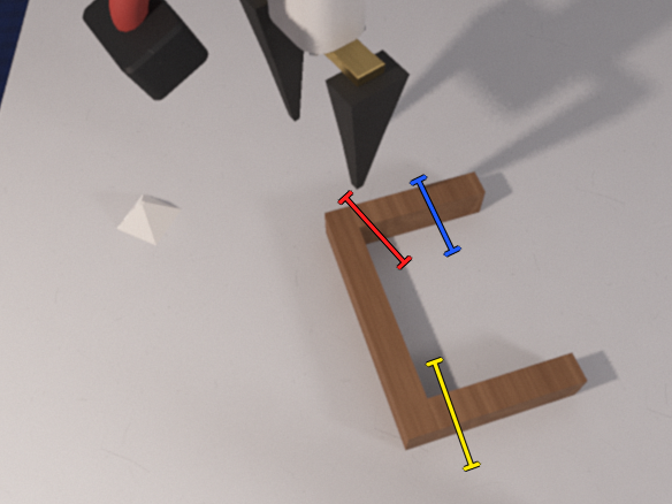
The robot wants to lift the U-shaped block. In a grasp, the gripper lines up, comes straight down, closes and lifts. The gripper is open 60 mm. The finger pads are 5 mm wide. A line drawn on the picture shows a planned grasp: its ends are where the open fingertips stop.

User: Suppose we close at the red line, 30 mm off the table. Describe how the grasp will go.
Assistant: The fingers miss it, and close on air.
